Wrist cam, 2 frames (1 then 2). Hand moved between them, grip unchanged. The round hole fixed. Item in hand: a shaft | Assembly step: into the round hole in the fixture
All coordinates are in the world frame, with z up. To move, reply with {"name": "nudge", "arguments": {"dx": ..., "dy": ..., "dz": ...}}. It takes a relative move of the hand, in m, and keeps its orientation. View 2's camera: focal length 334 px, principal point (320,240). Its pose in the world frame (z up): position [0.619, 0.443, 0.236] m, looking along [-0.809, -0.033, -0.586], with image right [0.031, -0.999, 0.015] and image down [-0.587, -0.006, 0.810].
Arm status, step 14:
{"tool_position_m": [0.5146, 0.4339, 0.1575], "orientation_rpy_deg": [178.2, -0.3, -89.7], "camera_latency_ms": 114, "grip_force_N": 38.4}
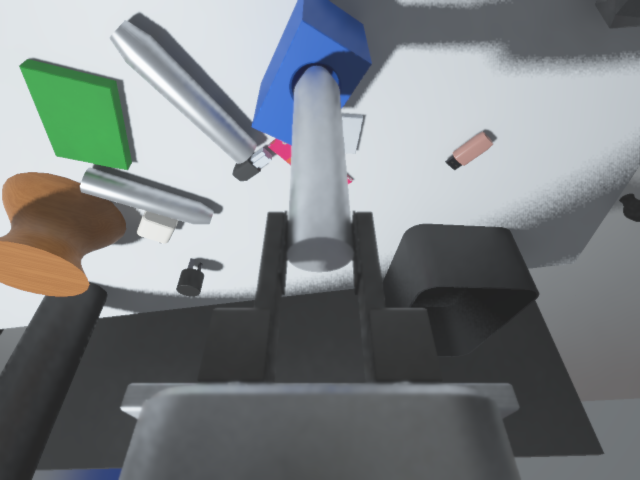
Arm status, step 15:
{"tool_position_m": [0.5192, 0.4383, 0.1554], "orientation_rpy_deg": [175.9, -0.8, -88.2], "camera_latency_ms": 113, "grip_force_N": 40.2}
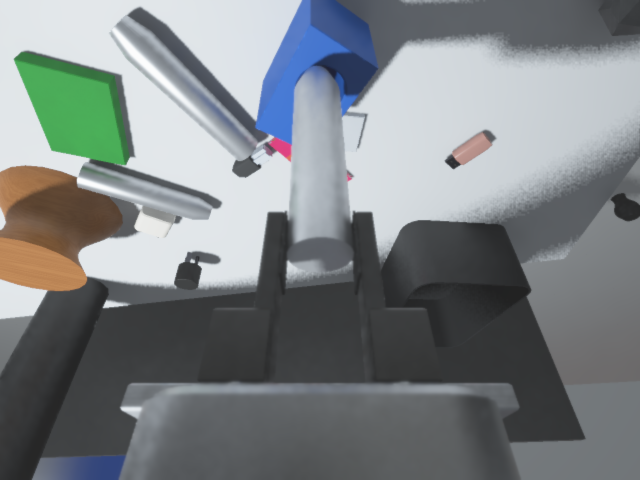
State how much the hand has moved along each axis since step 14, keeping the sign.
[0.0046, 0.0044, -0.0021]
